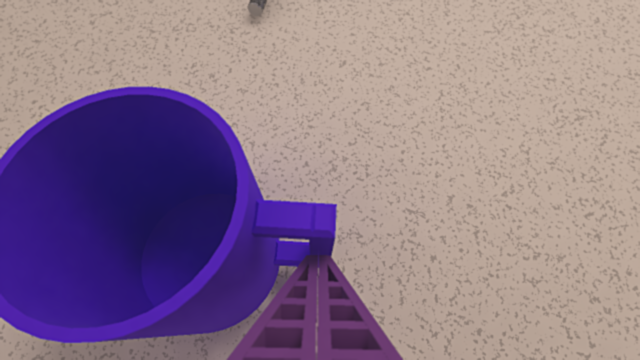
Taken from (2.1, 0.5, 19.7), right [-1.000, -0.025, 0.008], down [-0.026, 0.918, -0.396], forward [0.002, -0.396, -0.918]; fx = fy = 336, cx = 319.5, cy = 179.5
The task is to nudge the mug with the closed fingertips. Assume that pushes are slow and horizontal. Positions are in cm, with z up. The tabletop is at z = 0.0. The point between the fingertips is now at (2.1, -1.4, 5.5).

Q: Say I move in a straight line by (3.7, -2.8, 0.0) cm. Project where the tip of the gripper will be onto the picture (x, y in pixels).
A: (236, 205)

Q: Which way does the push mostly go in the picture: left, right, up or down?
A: left

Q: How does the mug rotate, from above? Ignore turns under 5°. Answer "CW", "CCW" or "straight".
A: CCW

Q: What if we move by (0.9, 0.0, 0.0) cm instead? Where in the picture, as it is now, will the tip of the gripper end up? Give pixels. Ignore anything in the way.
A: (295, 273)

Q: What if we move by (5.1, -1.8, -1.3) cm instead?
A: (209, 234)

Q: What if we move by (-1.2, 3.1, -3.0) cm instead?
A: (341, 354)

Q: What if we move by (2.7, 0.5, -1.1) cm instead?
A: (254, 288)
